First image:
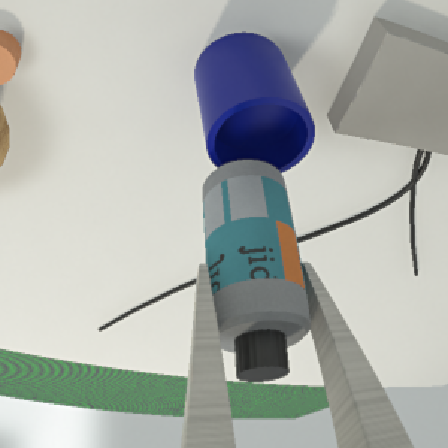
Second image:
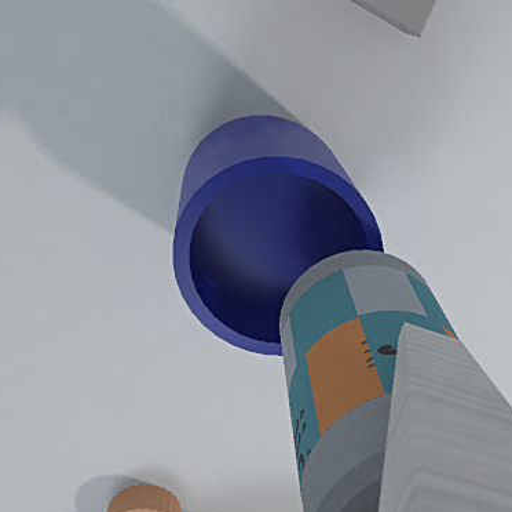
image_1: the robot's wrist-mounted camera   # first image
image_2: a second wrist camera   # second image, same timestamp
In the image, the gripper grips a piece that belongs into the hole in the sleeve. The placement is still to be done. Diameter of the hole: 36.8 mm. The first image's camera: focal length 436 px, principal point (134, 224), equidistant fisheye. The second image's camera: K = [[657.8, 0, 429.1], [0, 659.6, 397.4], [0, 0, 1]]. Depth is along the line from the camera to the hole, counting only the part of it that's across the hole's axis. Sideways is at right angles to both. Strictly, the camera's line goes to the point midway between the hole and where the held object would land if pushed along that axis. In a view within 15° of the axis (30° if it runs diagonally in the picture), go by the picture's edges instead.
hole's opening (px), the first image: (261, 141)
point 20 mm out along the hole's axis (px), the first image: (272, 180)
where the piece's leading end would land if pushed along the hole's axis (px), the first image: (240, 171)
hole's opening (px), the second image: (282, 264)
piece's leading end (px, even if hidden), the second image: (358, 320)
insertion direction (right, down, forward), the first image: [0.00, -0.81, 0.59]
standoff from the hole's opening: 7.6 mm
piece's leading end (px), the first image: (243, 185)
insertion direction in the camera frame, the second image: [-0.27, -0.52, 0.81]

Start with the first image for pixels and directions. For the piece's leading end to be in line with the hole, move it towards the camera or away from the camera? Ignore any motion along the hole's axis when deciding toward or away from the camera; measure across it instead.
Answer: towards

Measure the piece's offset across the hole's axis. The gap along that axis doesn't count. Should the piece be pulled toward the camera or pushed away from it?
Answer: pulled
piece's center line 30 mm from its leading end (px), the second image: (385, 400)

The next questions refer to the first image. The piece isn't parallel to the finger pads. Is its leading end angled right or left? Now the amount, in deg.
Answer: right, 3.0°

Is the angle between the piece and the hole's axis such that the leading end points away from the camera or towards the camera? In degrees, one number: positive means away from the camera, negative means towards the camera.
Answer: +1.3
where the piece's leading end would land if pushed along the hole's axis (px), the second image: (352, 306)

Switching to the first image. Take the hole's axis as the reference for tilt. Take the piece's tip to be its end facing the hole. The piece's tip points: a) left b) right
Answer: b

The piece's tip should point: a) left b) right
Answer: a
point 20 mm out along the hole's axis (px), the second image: (292, 302)
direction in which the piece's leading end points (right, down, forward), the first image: [0.05, -0.80, 0.59]
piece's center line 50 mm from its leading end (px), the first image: (256, 300)
